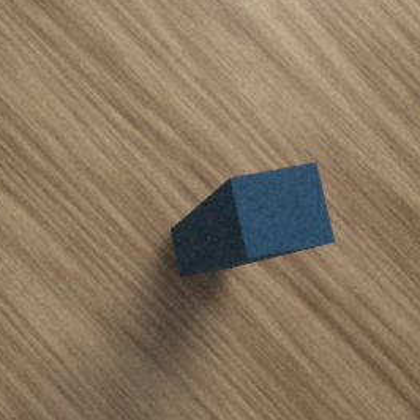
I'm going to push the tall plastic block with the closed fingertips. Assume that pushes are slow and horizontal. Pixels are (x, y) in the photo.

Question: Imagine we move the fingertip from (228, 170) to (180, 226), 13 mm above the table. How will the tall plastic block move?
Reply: It slides, and turns counterclockwise by about 30° (seen from above).
